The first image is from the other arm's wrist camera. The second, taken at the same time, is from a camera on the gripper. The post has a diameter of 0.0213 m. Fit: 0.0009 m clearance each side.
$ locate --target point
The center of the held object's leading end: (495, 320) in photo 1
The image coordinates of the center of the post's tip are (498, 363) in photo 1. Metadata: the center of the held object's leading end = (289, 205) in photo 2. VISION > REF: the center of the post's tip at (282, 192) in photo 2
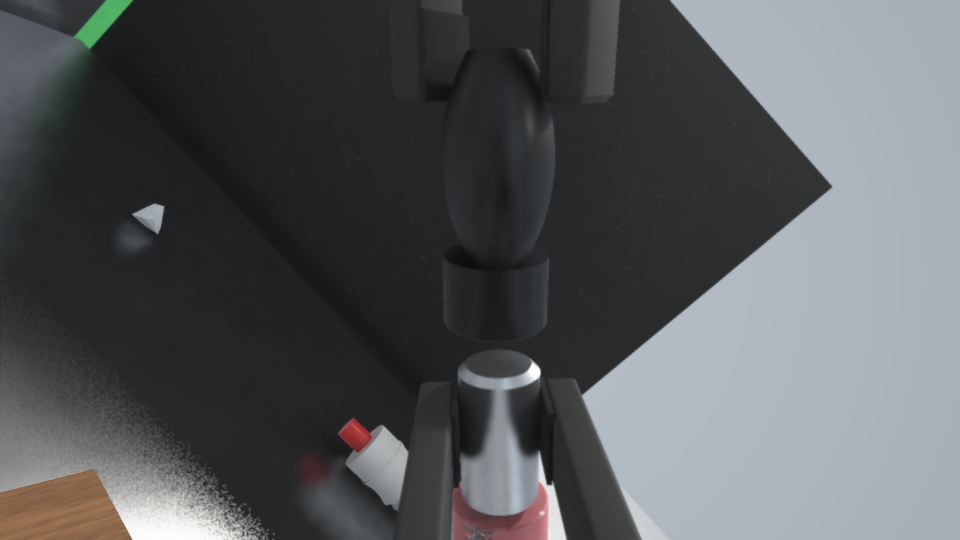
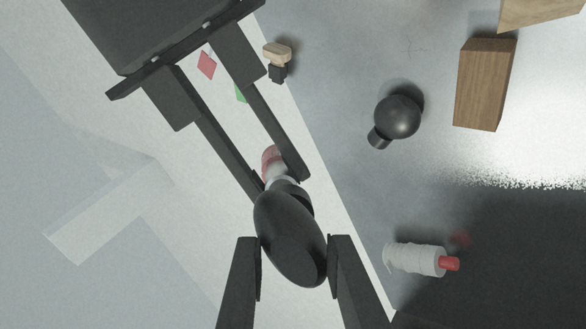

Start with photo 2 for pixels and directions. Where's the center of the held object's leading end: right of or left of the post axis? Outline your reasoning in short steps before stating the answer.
Leading end at (289, 205), post at (282, 192)
Gap along the axis ≈ 9.4 mm
Pushed straight on, it lands at (288, 199)
Its miss has a component of 4.8 px right
Scale that way ≈ 1.61 px/mm
Offset = 4.8 / 1.61 = 3.0 mm
So: Right

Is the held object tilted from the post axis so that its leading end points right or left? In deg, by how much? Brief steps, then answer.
Leading end at (289, 205)
50 mm back along its center line: (292, 243)
If it were straight, that would be at (296, 245)
The difference has a component of 3.4 px left
At about 2.17 px/mm, that's 3.4 / 2.17 = 1.6 mm
Its back end leans asin(1.6 / 50) = 2° that way, so its leading end points right
So: Right, 2°

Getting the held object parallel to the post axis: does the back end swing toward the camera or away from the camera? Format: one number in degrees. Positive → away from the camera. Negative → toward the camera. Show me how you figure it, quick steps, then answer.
Leading end at (289, 205)
50 mm back along its center line: (292, 243)
If it were straight, that would be at (296, 245)
The difference has a component of 2.7 px toward the camera
At about 1.95 px/mm, that's 2.7 / 1.95 = 1.4 mm
Its back end leans asin(1.4 / 50) = 2° that way, so its leading end points away from the camera
So: 2

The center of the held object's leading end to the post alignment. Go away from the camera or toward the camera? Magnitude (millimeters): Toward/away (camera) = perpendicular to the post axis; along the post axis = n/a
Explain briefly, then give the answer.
Photo 2: leading end at (289, 205), post at (282, 192)
Photo 1: leading end at (495, 320), post at (498, 363)
Let g be the gap along the axis, d the offset away from photo 2's camera, and s the offset to the right in photo 2
s ≈ 3.0 mm
In photo 2 it looks 8.4 mm out along the axis: 0.34 g + 0.94 d - 0.02 s = 8.4
In photo 1 it looks 11.2 mm out along the axis: 0.9 g + 0.4 d + 0.15 s = 11.2
Solving: g = 9.5 mm, d = 5.6 mm
So: Toward, 5.6 mm

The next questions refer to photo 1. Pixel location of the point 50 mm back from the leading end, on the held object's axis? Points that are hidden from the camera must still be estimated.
(496, 125)

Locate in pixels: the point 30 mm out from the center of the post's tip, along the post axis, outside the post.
(497, 250)

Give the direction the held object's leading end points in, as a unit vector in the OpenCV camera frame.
[0.00, 0.95, 0.32]

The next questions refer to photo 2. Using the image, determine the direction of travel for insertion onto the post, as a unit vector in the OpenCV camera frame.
[-0.08, -0.27, 0.96]

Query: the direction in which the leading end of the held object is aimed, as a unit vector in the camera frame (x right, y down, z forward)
[-0.05, -0.25, 0.97]

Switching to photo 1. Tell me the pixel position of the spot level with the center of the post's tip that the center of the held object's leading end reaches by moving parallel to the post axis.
(495, 353)

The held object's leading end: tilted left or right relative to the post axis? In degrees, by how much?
Left, 1°
